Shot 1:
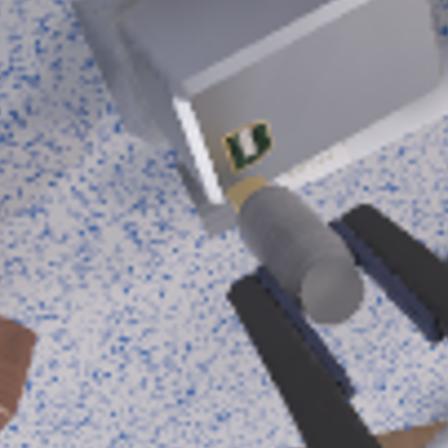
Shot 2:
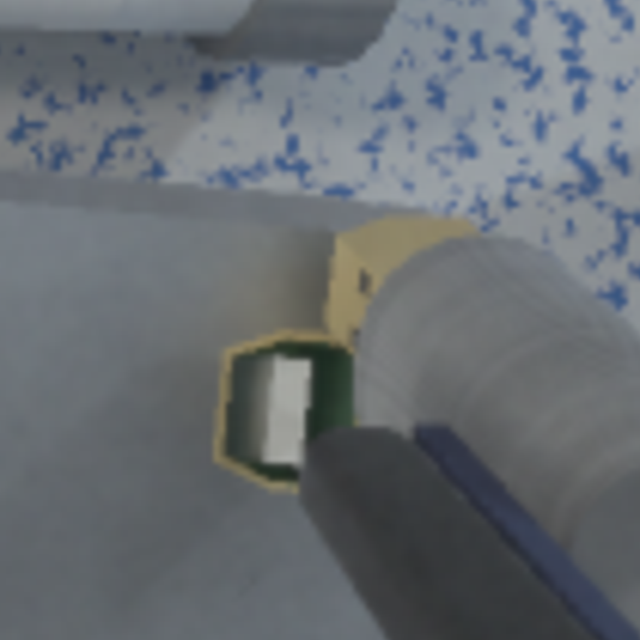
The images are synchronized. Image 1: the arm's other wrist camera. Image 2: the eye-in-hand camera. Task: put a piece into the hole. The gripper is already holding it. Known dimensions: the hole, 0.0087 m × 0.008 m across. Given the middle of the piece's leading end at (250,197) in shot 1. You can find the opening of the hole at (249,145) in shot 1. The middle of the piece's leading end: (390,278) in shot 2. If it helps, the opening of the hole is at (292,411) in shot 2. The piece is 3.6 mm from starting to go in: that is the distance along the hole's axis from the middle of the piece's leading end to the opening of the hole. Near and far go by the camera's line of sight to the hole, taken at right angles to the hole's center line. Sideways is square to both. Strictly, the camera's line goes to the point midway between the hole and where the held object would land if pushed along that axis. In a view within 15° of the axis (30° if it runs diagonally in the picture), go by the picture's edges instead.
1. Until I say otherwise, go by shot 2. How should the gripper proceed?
Swing the piece's rear end 21 deg up in the image, pivoting on its tip. Twist it 5 deg clockwise, as seen from its rear end. Shift the piece 8 mm down in the image and 4 mm closer to the camera. Then push it straight in.
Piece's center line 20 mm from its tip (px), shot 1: (287,239)
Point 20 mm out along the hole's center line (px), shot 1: (302,213)
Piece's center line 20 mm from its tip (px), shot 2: (514,404)
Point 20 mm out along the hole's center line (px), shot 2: (412,420)
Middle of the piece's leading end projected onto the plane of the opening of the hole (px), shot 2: (369,279)
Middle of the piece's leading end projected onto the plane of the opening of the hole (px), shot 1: (241,185)
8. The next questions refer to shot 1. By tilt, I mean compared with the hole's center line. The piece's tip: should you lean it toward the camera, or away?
toward
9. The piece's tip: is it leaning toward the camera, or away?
away
